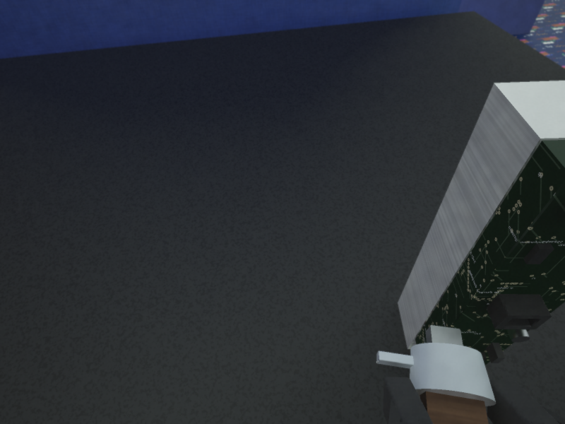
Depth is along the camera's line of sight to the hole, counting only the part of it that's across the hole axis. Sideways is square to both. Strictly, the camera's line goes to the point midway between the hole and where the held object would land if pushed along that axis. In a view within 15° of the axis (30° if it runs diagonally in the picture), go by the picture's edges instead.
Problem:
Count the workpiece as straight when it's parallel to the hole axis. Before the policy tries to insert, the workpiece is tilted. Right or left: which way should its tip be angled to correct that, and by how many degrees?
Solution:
Left, 9 degrees

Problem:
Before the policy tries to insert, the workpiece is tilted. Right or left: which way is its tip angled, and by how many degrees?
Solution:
Right, 9 degrees

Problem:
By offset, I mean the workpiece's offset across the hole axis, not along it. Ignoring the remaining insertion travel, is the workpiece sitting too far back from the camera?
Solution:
No.

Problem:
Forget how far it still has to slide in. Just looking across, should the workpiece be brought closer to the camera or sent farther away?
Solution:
farther away

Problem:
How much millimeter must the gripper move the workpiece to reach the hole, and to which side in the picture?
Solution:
18.3 mm to the right
